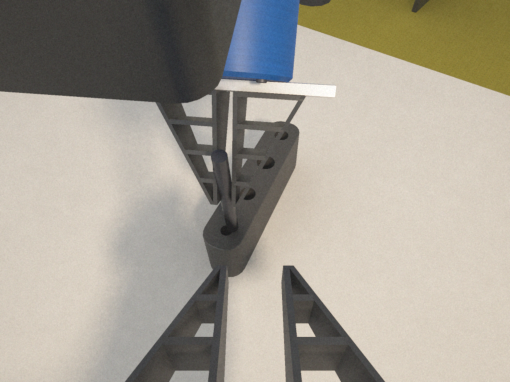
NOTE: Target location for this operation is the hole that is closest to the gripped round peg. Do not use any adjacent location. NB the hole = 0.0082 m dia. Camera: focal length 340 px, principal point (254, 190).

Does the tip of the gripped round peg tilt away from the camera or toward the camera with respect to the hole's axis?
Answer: Away
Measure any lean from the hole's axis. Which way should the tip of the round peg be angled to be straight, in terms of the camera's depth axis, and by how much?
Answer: Toward the camera, 7.1°
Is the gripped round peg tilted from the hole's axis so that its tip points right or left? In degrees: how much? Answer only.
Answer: 1.5° right
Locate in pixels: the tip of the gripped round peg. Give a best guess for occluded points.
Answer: (232, 227)
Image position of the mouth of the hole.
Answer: (226, 230)
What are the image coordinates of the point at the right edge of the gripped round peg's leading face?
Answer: (238, 226)
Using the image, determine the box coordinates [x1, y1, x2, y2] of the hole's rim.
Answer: [220, 225, 232, 235]
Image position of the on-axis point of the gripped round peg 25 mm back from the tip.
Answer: (229, 208)
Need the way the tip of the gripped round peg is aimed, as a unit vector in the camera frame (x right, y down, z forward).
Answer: [0.02, 0.52, 0.85]
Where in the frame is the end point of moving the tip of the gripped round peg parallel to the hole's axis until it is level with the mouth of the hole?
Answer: (232, 228)
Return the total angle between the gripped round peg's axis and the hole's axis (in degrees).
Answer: 7.2
